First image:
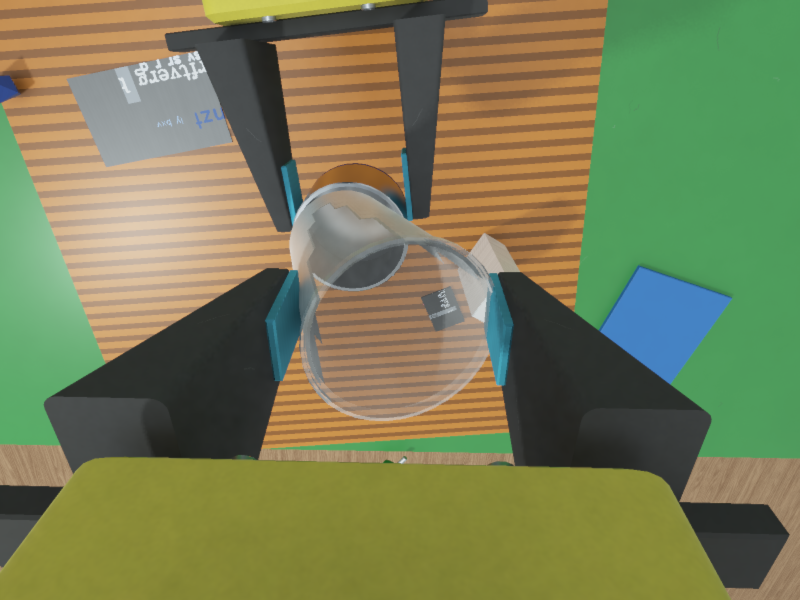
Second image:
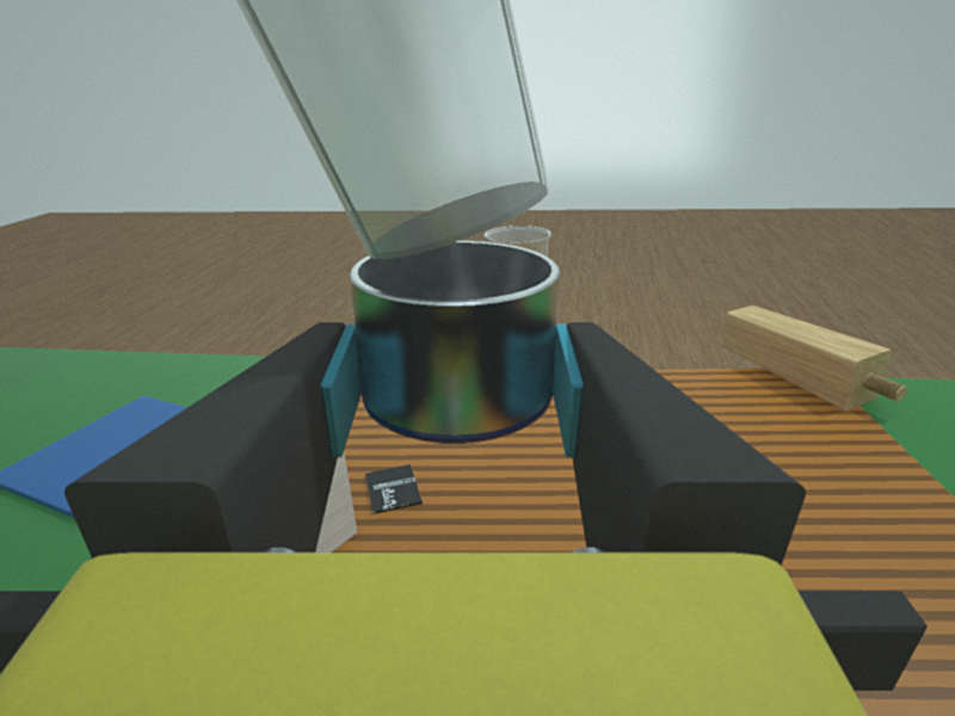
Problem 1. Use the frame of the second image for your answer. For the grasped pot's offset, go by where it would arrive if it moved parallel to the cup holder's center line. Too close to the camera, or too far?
Too close.

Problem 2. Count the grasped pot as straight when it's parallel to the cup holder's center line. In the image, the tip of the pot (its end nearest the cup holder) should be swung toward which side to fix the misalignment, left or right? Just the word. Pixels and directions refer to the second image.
left

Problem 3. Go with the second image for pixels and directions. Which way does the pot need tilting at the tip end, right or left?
Left

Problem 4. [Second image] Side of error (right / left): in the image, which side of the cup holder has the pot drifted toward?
Right

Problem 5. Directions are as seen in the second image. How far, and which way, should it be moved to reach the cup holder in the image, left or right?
1 mm left

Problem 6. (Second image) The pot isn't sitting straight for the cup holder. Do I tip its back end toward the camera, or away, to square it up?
Toward

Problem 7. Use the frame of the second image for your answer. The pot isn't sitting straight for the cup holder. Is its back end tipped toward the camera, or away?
Away
